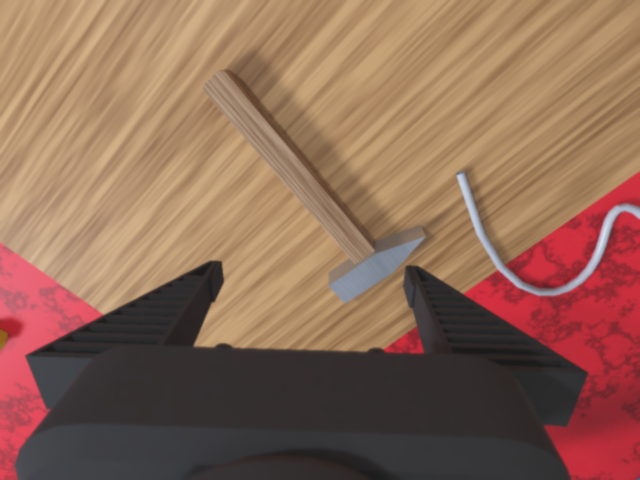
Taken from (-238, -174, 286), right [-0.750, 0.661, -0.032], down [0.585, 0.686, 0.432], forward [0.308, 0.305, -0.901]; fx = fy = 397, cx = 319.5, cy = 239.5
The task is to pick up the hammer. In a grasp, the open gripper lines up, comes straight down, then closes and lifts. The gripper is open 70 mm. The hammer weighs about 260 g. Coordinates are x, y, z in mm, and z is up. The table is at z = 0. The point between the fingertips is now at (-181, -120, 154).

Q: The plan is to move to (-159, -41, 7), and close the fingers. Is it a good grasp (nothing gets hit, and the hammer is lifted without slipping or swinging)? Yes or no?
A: Yes
